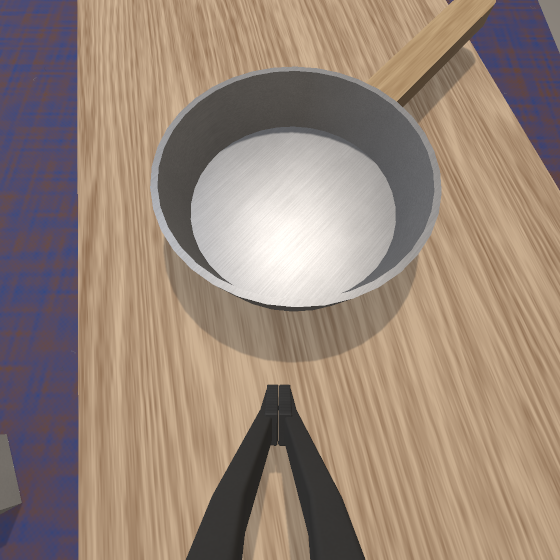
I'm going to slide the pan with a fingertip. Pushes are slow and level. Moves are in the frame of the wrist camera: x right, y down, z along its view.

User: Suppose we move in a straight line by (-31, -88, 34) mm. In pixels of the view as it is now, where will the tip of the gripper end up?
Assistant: (223, 222)

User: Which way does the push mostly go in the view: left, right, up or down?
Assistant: up

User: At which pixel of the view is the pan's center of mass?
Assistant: (305, 185)

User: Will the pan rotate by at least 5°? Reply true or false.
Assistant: true

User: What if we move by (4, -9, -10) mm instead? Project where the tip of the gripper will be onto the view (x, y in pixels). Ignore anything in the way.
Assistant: (287, 384)
